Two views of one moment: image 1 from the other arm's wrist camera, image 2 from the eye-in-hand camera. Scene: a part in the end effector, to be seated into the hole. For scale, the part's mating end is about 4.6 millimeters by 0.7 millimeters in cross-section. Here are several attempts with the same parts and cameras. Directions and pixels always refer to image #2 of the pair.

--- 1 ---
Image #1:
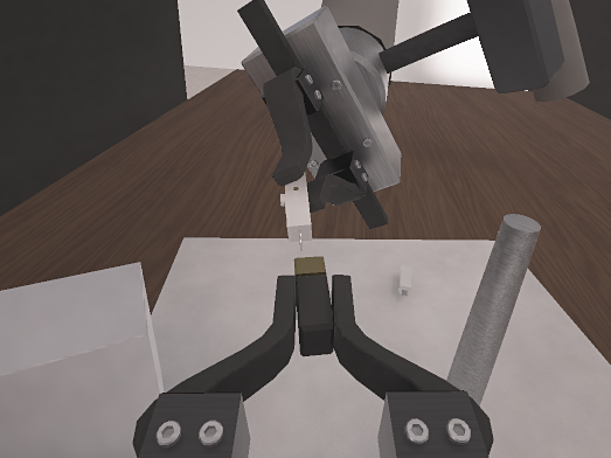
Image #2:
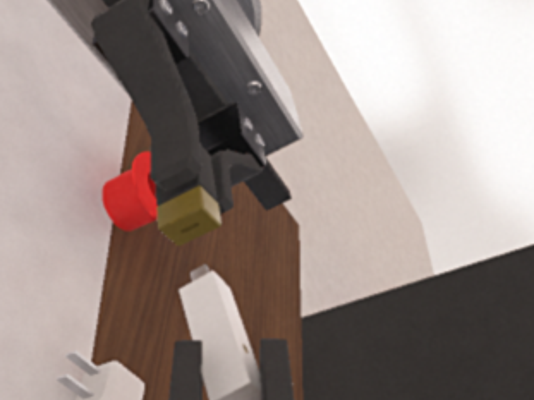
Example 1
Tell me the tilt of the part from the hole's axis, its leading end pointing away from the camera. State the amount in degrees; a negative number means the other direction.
5
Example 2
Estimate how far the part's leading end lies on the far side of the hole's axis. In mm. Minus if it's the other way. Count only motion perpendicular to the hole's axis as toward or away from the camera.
1.6
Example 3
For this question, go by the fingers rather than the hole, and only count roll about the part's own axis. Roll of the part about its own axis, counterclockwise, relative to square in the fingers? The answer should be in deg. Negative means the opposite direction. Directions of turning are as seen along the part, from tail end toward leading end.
27
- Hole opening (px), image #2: [190, 228]

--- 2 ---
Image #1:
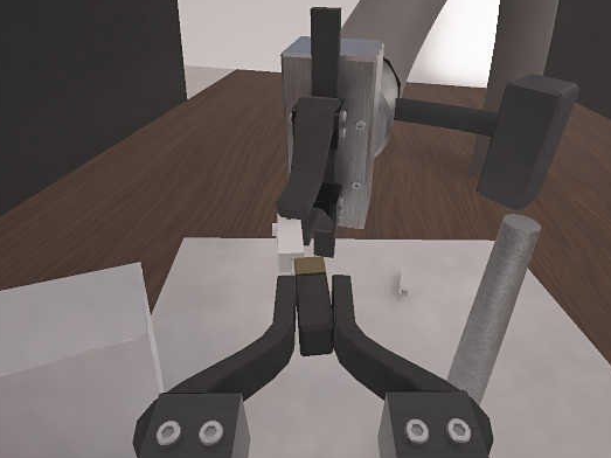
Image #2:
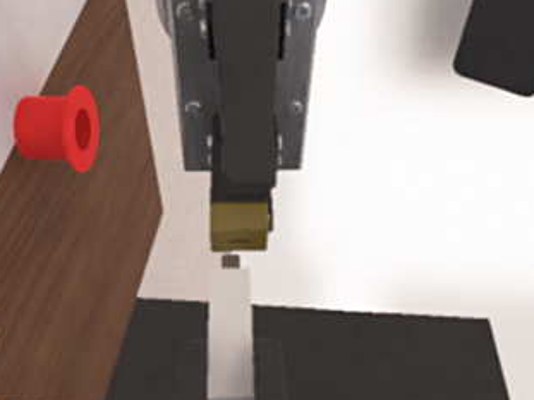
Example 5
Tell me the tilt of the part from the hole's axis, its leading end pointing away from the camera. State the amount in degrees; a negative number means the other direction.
0
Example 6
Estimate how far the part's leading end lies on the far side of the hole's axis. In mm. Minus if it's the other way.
5.4
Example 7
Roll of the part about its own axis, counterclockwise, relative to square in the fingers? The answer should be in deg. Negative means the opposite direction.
2
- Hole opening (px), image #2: [239, 241]

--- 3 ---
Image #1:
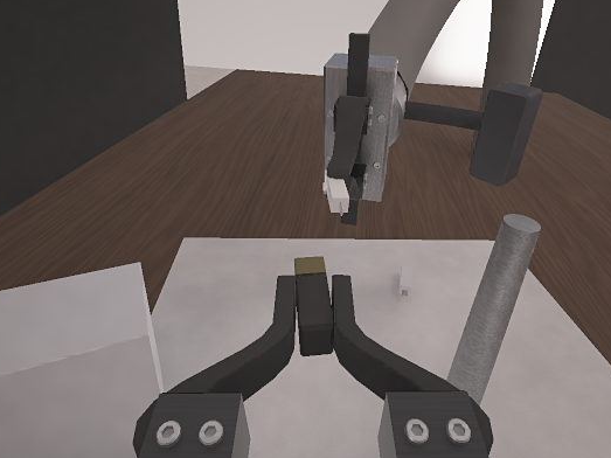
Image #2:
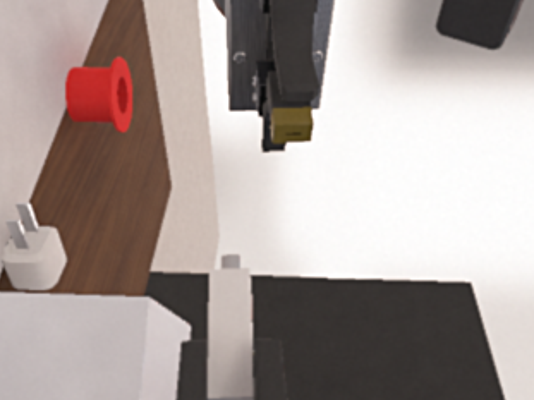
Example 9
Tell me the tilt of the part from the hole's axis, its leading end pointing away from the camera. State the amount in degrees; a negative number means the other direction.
0
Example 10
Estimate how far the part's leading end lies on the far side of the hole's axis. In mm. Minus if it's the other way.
-23.5
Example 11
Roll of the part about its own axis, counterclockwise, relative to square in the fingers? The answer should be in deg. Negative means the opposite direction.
3
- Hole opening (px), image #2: [293, 134]

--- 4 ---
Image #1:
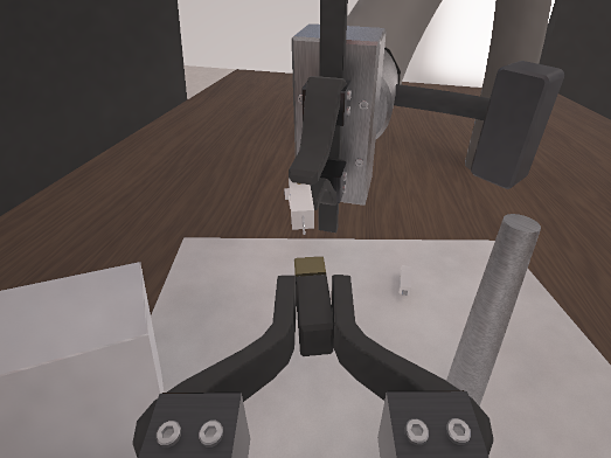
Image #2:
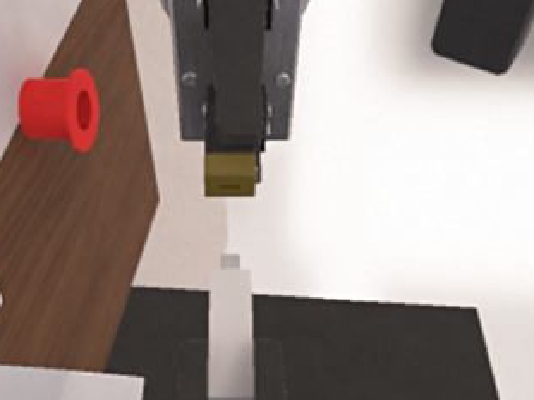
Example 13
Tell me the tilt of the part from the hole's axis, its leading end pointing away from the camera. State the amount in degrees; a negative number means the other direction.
0
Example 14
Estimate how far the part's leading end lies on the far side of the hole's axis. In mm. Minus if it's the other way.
0.0
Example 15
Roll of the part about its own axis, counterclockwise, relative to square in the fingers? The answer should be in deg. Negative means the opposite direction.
0
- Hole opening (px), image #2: [230, 187]
